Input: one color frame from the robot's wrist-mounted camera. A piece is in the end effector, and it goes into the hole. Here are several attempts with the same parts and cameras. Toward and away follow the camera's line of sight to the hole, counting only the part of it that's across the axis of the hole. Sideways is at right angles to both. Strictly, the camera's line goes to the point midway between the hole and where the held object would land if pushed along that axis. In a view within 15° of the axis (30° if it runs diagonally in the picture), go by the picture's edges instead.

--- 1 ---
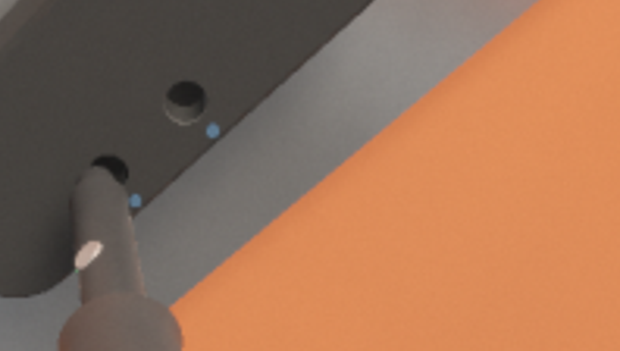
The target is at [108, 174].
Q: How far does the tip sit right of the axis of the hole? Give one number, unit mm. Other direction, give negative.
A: -2.0

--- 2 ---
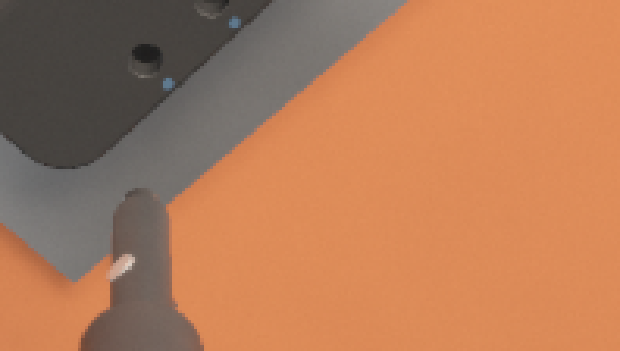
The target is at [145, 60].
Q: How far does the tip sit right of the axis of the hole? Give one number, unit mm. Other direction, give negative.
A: 0.1

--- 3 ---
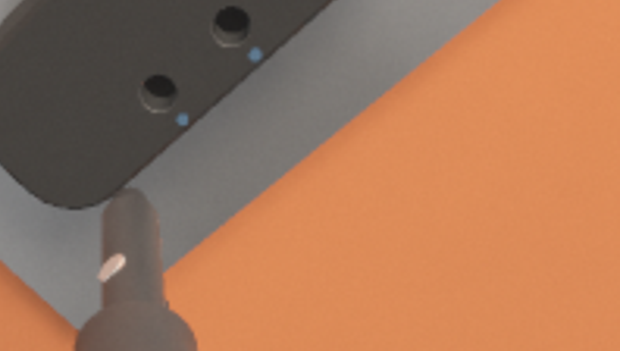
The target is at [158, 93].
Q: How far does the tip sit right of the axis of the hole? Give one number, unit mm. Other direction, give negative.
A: -1.4

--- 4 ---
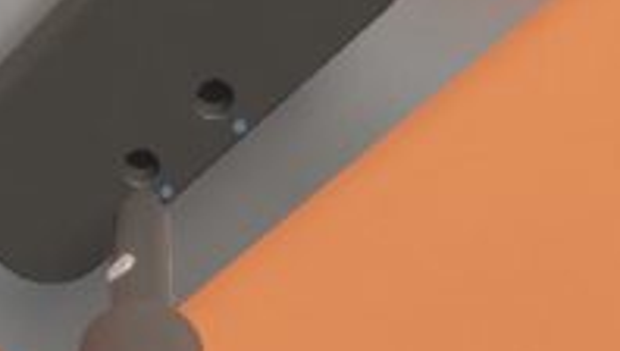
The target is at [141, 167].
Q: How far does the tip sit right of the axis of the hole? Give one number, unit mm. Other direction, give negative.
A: 0.0

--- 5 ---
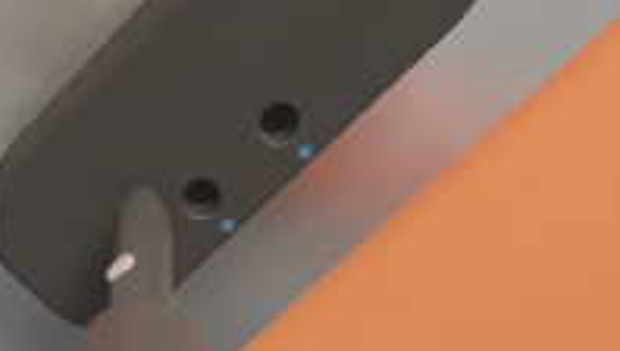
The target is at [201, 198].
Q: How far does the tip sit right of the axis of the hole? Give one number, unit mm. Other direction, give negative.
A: -9.8

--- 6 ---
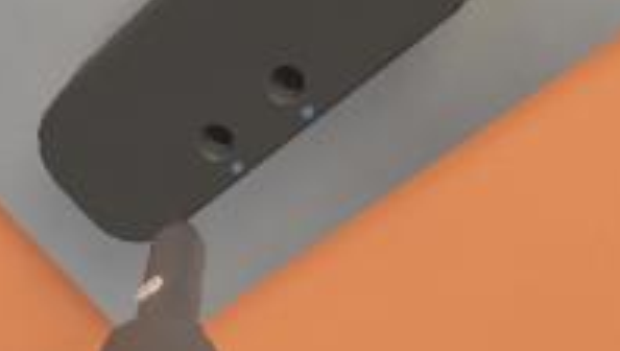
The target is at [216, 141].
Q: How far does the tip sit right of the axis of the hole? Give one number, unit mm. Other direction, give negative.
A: 1.9

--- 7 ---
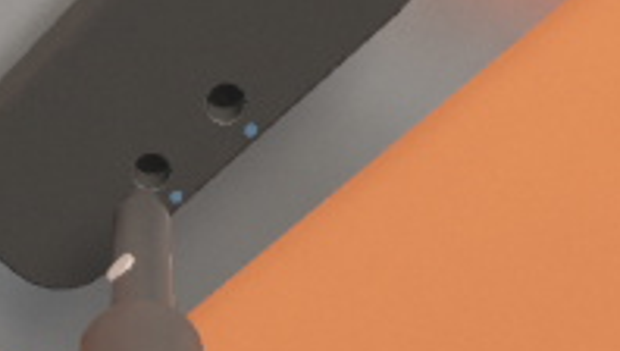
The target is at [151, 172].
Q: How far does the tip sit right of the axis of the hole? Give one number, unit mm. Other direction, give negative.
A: -1.8

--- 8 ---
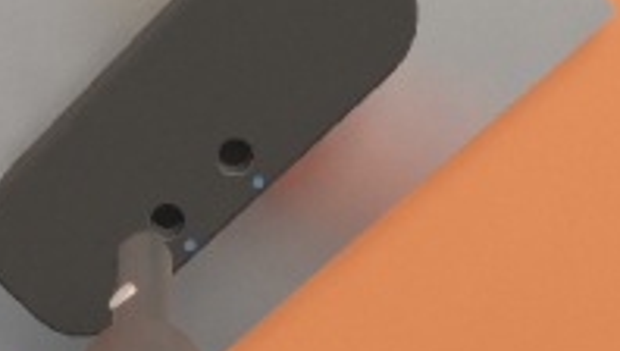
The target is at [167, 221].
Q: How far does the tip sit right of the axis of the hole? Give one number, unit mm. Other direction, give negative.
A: -4.2
